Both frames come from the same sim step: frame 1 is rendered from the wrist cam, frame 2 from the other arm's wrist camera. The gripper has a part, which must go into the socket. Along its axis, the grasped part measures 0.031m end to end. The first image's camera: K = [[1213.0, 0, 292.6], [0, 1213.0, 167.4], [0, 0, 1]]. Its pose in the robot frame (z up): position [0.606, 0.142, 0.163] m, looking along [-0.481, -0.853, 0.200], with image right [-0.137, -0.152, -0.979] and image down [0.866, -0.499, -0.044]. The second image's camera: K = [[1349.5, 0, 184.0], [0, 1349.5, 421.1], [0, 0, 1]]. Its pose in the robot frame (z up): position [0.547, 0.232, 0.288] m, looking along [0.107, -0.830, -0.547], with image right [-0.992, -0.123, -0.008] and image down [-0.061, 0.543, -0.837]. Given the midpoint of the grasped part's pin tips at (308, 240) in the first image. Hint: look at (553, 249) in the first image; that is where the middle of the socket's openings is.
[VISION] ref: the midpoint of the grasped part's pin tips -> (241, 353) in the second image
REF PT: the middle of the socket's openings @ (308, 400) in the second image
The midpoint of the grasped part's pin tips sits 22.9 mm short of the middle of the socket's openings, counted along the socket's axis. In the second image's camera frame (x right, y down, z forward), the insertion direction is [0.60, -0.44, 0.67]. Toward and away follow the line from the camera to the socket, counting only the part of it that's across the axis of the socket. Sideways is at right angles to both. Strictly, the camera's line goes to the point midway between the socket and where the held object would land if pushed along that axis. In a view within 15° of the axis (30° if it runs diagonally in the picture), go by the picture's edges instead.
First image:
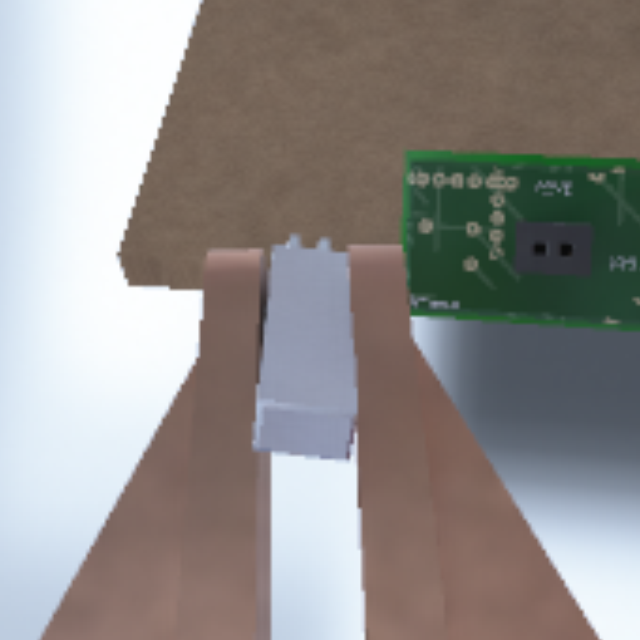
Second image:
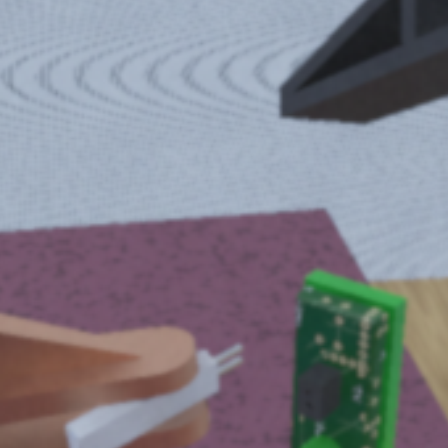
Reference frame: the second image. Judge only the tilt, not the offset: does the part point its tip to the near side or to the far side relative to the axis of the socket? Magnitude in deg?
near side, 21°
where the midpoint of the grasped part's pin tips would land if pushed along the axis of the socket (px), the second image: (318, 297)

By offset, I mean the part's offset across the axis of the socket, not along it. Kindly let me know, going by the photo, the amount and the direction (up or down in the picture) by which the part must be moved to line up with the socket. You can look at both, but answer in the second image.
Down, 13.0 mm

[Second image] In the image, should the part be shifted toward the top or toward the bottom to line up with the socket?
Toward the bottom
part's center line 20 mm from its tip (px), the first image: (306, 349)
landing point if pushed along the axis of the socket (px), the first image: (350, 229)

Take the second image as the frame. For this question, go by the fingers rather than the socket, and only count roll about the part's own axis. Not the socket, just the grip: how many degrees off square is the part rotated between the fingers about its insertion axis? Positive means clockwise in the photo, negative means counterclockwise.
10°

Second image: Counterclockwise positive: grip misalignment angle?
-10°
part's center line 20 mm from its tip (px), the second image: (135, 412)

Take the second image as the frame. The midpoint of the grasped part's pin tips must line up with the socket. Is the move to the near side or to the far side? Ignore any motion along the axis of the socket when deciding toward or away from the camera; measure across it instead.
far side

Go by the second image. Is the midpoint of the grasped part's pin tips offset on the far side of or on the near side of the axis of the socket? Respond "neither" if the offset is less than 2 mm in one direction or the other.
near side
